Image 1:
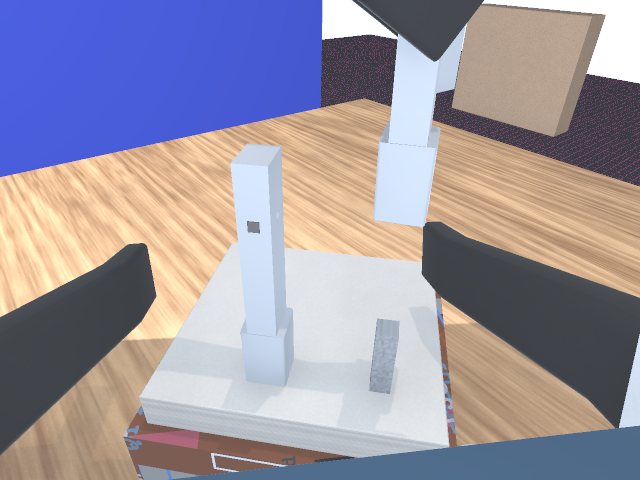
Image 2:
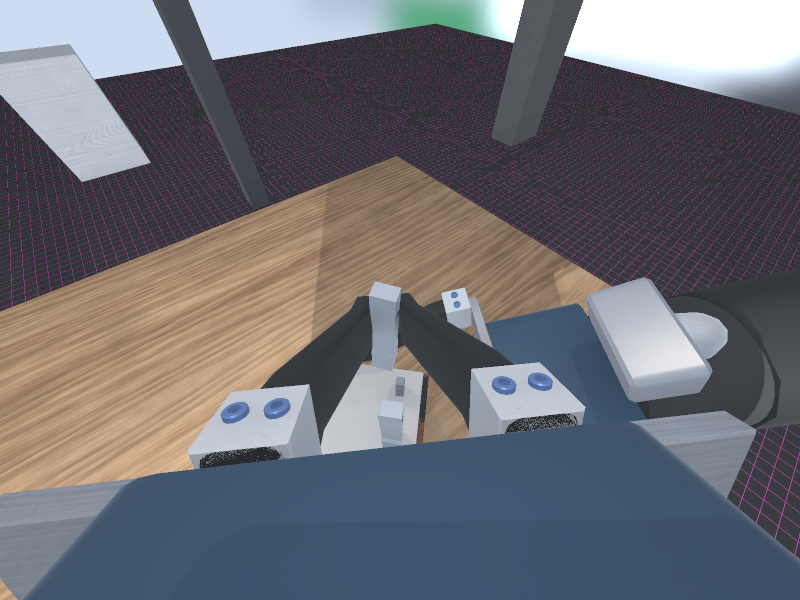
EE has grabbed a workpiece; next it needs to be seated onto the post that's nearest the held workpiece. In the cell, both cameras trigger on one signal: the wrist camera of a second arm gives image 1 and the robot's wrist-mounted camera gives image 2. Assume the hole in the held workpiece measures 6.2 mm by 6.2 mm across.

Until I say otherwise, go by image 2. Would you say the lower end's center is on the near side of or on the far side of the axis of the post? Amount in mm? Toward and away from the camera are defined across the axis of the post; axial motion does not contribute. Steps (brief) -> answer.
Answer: Image 2: lower end at (384, 360), post at (400, 380)
Image 1: lower end at (401, 211), post at (387, 327)
Let g be the gap along the axis, d the offset away from image 2's camera, and s the offset to the right in image 2
s ≈ -9.2 mm
In image 2 it looks 12.0 mm out along the axis: 0.37 g + 0.93 d + 0.06 s = 12.0
In image 1 it looks 27.8 mm out along the axis: 0.73 g + 0.18 d - 0.66 s = 27.8
Solving: g = 29.3 mm, d = 1.8 mm
=> Far side, 1.8 mm
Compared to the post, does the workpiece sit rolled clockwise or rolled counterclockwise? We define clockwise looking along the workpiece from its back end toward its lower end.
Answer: Clockwise
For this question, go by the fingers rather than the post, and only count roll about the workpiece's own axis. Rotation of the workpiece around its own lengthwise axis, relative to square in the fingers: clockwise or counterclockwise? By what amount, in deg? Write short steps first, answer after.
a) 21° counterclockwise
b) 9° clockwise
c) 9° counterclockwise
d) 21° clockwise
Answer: Across its lower end, its midline runs from (375, 357) to (394, 362)
Square in the fingers, that would run from (374, 360) to (394, 359)
So it's rolled about 21° clockwise
=> d
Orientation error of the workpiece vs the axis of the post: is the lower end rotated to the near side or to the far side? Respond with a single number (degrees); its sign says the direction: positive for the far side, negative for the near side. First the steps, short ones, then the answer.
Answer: If it were straight, the workpiece would be seen about 26° from end-on
It's seen about 24° from end-on
Its back end leans 26 - 24 = 2° to the near side, so its lower end points to the far side
=> 2
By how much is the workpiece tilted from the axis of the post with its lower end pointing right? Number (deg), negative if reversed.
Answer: -2
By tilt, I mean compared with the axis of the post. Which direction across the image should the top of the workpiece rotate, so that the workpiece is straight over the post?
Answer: Left
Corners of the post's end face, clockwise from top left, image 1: (377, 318), (399, 321), (399, 336), (376, 334)
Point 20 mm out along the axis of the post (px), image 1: (396, 265)
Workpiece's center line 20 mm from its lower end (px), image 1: (411, 132)
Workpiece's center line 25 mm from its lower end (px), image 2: (385, 340)
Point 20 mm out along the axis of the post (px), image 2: (400, 368)
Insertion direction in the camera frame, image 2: [-0.02, 0.61, 0.79]
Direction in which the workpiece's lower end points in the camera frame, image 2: [-0.06, 0.59, 0.81]
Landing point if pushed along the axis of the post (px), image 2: (386, 378)
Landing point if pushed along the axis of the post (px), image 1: (388, 303)
